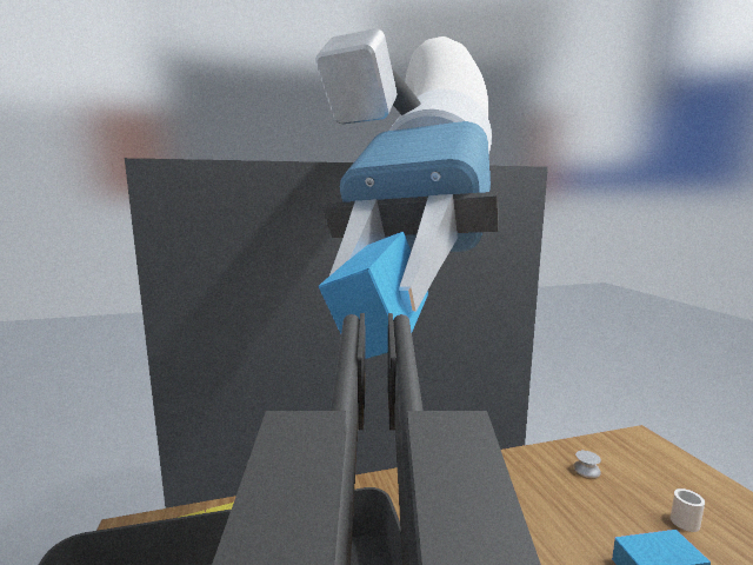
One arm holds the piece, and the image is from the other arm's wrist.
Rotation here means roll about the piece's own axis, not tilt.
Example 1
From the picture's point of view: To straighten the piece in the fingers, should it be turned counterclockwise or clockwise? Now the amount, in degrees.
17° clockwise
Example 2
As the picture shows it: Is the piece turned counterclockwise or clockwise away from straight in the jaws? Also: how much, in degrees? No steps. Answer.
17° counterclockwise
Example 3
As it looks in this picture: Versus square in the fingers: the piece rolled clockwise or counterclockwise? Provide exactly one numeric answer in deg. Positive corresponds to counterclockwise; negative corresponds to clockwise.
+17
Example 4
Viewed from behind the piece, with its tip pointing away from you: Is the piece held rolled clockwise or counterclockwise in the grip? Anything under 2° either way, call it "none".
clockwise
